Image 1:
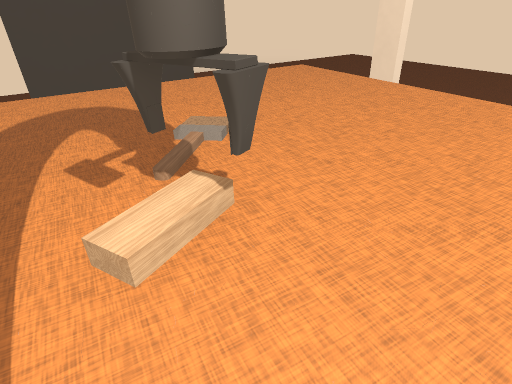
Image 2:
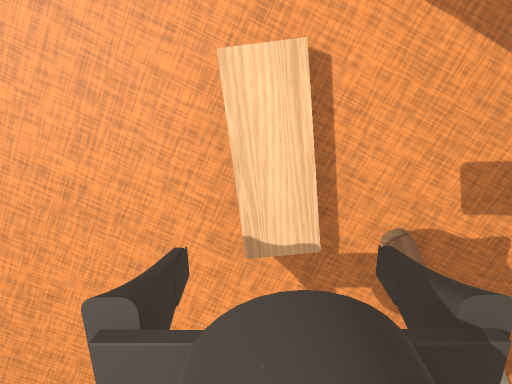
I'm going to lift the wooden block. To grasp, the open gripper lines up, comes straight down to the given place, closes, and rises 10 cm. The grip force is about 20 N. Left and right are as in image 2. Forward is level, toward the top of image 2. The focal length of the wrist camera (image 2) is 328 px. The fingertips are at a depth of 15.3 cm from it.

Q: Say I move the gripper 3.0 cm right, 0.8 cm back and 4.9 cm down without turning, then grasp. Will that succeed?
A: No.

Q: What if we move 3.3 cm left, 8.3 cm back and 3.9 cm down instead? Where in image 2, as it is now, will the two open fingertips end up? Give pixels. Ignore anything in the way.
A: (157, 343) and (291, 343)

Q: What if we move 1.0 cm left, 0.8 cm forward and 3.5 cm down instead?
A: (182, 218) and (339, 217)

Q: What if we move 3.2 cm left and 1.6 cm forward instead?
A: (116, 229) and (310, 228)

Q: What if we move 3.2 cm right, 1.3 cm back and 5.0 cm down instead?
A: (256, 240) and (398, 239)

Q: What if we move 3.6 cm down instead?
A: (201, 229) and (355, 228)
